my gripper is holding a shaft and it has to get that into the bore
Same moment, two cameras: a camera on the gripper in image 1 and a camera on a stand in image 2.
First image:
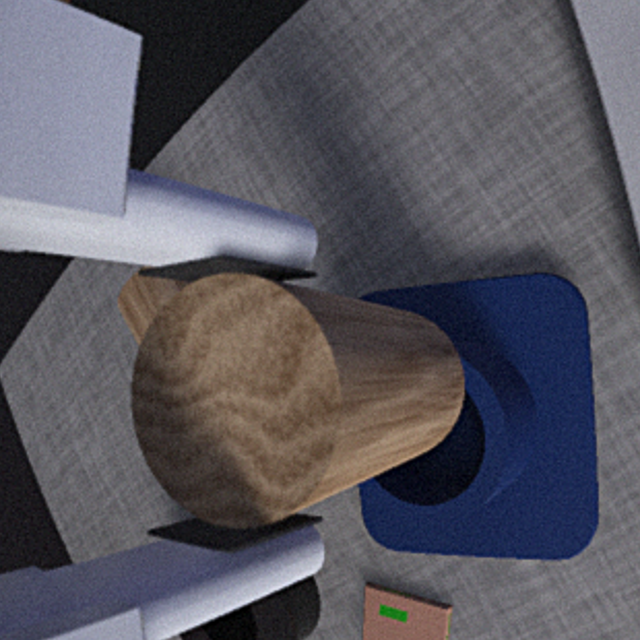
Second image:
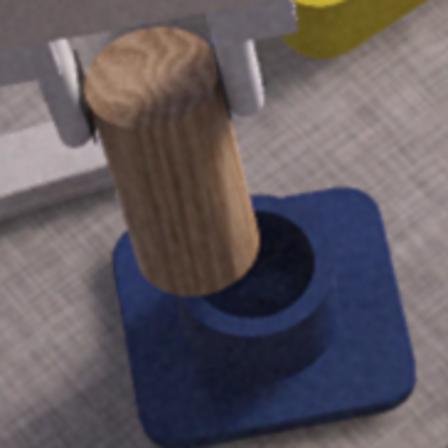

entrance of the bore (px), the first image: (418, 437)
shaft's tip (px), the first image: (391, 384)
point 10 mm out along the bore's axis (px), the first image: (398, 445)
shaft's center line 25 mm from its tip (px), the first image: (343, 389)
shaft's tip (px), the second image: (197, 246)
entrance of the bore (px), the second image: (252, 263)
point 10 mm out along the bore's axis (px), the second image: (249, 243)
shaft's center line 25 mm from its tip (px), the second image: (179, 180)
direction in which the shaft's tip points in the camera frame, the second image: [0.12, 0.55, 0.83]
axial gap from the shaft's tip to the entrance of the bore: 11.9 mm
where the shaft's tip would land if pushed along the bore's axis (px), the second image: (201, 271)
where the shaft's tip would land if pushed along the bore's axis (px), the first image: (416, 379)
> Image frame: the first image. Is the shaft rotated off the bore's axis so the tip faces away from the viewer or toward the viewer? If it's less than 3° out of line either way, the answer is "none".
away
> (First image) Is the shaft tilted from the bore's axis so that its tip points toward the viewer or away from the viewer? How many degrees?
away, 9°
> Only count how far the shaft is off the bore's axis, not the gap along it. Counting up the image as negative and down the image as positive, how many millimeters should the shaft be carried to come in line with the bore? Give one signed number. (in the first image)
+12.6 mm
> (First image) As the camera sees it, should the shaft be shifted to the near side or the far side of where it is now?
the far side
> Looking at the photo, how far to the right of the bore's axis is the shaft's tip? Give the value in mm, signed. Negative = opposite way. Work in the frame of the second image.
-13.1
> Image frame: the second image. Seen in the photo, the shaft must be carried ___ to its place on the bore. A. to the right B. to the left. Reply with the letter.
A
